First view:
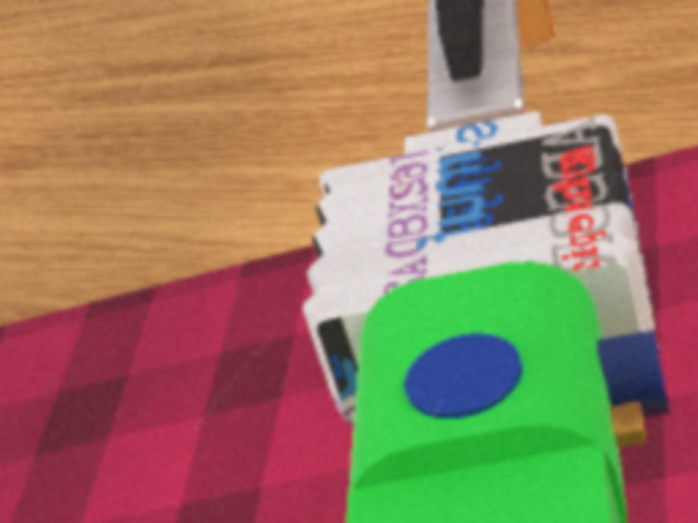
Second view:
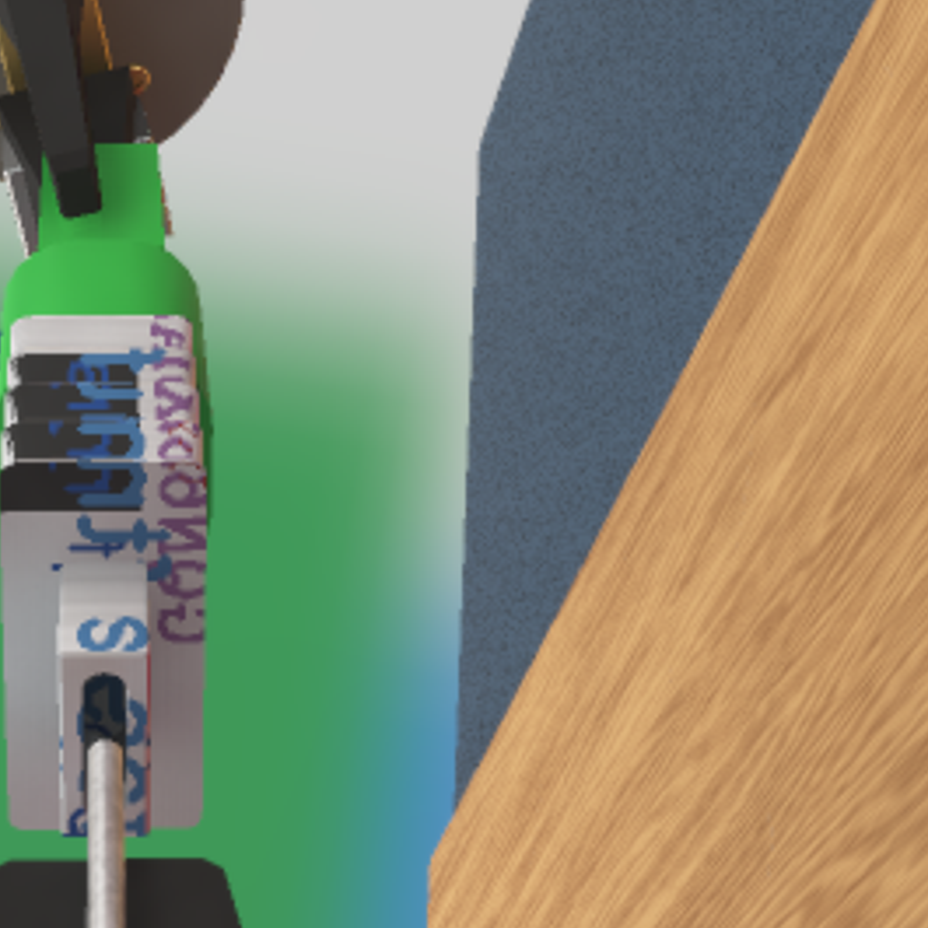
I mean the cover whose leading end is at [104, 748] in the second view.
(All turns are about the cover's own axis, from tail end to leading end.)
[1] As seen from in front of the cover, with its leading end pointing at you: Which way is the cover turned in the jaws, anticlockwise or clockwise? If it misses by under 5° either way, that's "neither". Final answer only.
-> clockwise
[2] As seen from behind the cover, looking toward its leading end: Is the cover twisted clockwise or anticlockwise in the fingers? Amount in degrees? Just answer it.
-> 12° anticlockwise
